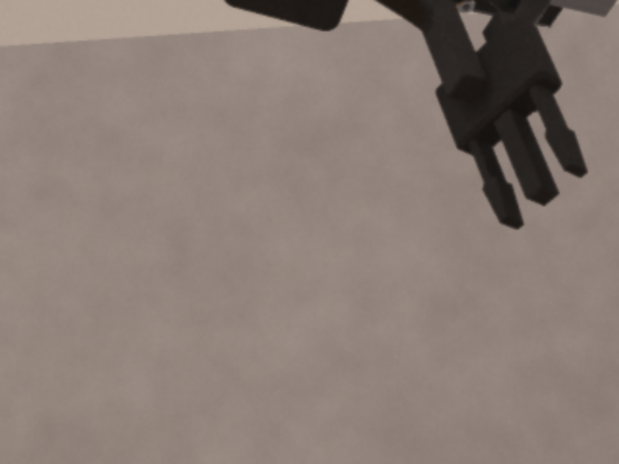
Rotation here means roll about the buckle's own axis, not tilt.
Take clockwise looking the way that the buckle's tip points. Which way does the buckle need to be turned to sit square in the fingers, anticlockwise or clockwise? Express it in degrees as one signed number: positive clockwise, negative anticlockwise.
17
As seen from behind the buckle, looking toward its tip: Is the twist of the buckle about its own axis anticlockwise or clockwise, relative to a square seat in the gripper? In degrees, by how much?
anticlockwise, 17°
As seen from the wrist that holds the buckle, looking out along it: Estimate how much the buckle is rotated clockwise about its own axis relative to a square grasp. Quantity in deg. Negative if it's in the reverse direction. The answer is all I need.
-17
